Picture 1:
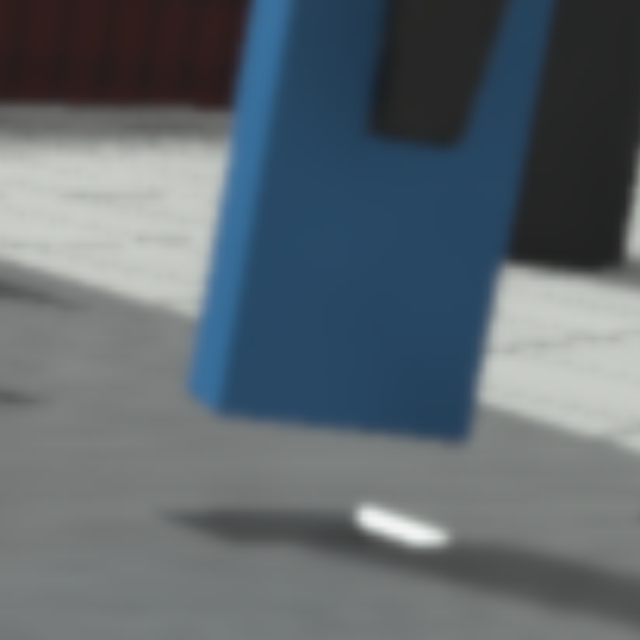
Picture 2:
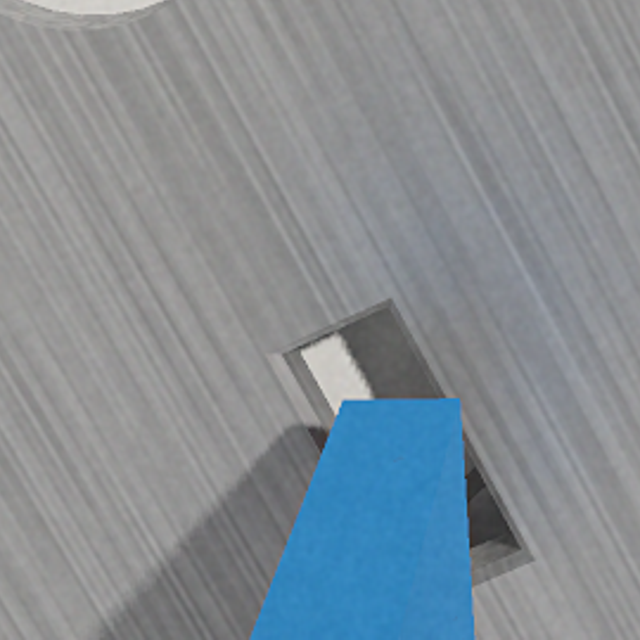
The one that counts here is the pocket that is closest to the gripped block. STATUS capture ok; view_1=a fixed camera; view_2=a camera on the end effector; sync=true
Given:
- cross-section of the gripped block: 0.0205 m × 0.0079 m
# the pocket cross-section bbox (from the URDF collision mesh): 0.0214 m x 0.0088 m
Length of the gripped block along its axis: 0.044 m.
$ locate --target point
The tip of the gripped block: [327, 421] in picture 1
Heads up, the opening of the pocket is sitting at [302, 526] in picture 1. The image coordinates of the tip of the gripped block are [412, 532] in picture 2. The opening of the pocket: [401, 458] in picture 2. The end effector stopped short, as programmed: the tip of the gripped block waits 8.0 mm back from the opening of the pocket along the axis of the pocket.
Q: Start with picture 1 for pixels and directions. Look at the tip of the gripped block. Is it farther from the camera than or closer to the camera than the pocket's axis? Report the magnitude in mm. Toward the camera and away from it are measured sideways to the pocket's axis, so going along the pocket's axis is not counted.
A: 2.0 mm farther
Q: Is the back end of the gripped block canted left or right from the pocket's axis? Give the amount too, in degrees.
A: 1.1 deg right
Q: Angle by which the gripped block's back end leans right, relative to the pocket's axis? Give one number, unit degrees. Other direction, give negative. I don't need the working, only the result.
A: 1.1
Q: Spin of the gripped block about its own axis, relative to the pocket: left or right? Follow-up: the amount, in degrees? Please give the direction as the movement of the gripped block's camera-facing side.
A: 24.0 deg left
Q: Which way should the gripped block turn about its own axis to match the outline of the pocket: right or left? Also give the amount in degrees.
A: 24.0 deg right
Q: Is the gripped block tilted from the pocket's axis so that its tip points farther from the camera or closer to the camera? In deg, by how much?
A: 1.3 deg farther
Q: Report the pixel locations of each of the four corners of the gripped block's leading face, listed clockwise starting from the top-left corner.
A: [192, 397], [428, 424], [461, 444], [220, 417]
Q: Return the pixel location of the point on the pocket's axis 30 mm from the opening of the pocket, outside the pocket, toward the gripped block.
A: [365, 137]
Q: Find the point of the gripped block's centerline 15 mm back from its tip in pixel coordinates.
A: [361, 228]
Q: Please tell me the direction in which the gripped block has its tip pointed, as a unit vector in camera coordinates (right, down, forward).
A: [-0.17, 0.97, 0.16]
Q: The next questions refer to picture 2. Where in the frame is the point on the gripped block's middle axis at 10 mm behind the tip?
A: [388, 619]
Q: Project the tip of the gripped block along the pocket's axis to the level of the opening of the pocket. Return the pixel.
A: [425, 473]
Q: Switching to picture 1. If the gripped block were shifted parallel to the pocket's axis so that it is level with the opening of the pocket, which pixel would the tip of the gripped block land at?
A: [310, 523]
